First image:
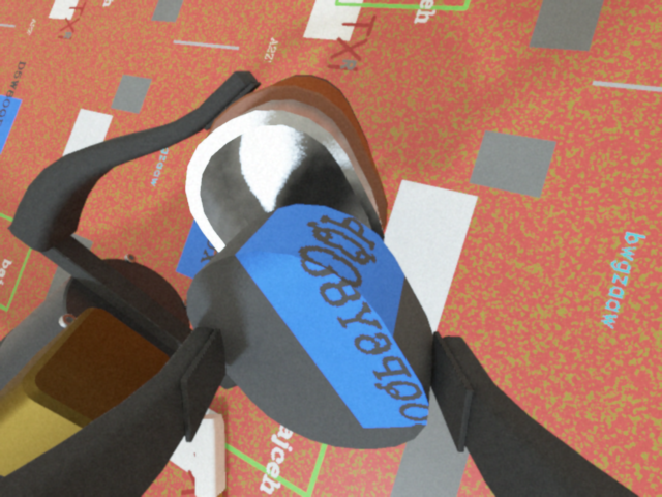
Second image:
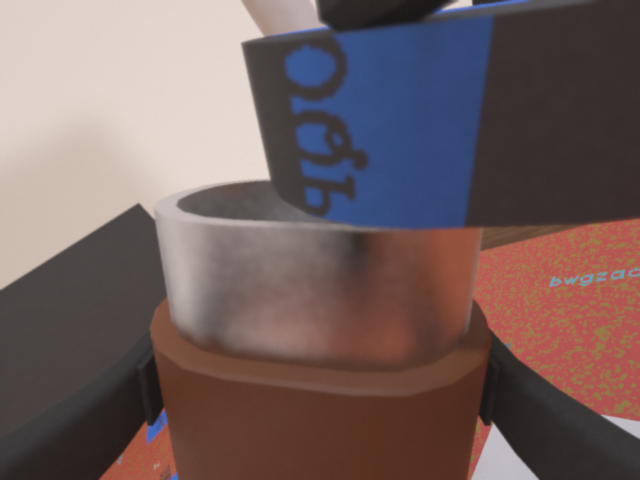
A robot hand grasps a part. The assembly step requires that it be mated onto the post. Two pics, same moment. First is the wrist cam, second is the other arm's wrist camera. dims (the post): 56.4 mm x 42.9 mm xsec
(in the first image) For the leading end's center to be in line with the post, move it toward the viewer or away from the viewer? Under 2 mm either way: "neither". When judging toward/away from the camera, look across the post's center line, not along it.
Toward
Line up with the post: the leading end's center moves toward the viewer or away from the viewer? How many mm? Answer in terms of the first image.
19.1 mm toward
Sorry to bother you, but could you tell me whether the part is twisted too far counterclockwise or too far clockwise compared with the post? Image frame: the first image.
Counterclockwise
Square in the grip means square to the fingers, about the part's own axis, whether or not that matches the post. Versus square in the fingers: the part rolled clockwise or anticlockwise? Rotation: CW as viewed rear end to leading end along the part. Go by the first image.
Anticlockwise
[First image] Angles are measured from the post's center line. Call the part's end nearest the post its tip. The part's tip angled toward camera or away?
toward
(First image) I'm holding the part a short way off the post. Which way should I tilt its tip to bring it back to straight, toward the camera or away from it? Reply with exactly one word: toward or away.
away
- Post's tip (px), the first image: (289, 224)
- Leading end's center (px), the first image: (329, 307)
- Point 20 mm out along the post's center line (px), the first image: (277, 265)
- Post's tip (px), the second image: (317, 195)
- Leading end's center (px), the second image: (453, 151)
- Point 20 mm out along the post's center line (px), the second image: (316, 78)
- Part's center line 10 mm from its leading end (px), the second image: (460, 87)
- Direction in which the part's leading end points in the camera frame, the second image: [0.12, 0.83, 0.54]
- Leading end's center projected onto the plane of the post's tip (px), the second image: (448, 199)
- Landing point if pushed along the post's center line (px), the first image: (329, 289)
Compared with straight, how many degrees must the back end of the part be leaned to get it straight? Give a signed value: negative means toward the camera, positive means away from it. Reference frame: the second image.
+16°
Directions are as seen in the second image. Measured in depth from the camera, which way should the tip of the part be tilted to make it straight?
Toward the camera
